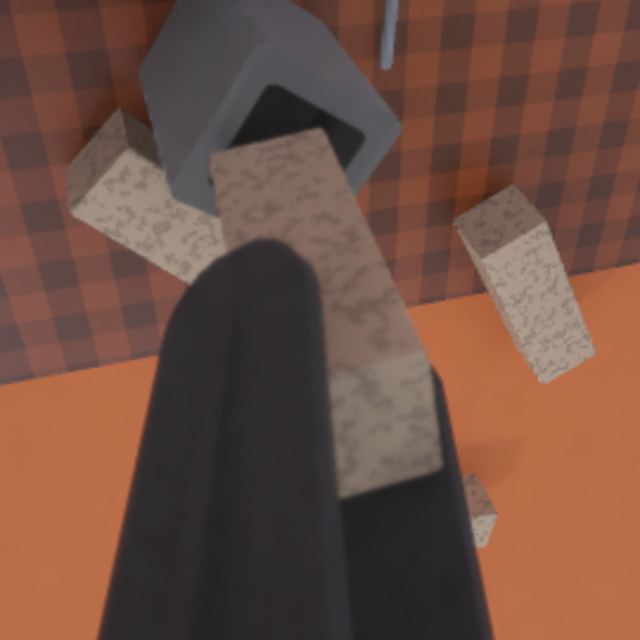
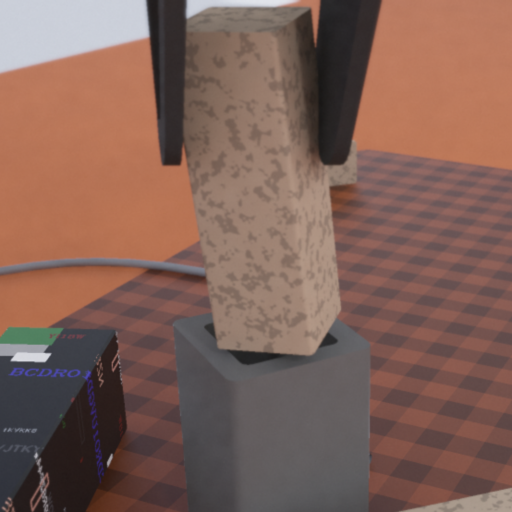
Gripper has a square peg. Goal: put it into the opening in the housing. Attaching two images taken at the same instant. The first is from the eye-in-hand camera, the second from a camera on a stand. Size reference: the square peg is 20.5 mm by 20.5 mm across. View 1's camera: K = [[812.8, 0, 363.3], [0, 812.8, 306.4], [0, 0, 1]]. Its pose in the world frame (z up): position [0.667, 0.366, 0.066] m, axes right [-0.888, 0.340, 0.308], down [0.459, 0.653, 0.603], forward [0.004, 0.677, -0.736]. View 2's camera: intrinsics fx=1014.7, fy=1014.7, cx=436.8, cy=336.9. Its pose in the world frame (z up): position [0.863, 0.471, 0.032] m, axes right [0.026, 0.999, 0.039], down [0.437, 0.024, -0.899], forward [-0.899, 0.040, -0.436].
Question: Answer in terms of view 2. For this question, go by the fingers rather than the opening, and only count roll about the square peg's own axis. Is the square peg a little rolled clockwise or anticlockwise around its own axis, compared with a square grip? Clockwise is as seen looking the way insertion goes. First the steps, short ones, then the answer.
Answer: Across its tip, its midline runs from (235, 324) to (328, 330)
Square in the fingers, that would run from (231, 336) to (329, 318)
So it's rolled about 29° clockwise
Answer: Clockwise
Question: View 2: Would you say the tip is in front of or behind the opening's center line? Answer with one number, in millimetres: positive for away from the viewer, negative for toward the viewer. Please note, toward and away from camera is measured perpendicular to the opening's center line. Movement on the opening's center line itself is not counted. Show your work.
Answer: View 2: tip at (281, 327), opening at (270, 333)
View 1: tip at (278, 192), opening at (288, 159)
Let g be the gap along the axis, d the offset away from view 2's camera, and s the offset to the right in view 2
s ≈ 2.3 mm
In view 2 it looks 1.2 mm out along the axis: 0.9 g + 0.43 d = 1.2
In view 1 it looks -4.3 mm across the axis (right is positive): 0.99 d + 0.14 s = -4.3
Solving: g = 3.6 mm, d = -4.7 mm
Answer: -4.7
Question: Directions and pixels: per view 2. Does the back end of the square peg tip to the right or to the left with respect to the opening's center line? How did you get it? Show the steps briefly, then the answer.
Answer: Tip at (281, 327)
50 mm back along its center line: (249, 89)
If it were straight, that would be at (273, 85)
The difference has a component of 24.0 px to the left
At about 5.46 px/mm, that's 24.0 / 5.46 = 4.4 mm
Its back end leans asin(4.4 / 50) = 5° that way, so its tip points to the right
Answer: Left
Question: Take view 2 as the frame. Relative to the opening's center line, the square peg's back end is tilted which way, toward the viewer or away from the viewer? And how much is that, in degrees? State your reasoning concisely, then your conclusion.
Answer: Tip at (281, 327)
50 mm back along its center line: (249, 89)
If it were straight, that would be at (273, 85)
The difference has a component of 2.8 px toward the viewer
At about 1.18 px/mm, that's 2.8 / 1.18 = 2.4 mm
Its back end leans asin(2.4 / 50) = 3° that way, so its tip points away from the viewer
Answer: Toward, 3°
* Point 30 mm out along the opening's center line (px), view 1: (335, 250)
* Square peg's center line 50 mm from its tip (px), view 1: (332, 367)
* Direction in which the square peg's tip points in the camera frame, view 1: [-0.23, -0.57, 0.79]
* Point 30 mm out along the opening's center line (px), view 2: (265, 199)
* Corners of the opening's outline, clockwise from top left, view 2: (201, 325), (293, 304), (341, 342), (244, 366)
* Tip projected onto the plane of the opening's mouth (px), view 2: (281, 343)
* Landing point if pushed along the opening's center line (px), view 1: (273, 182)
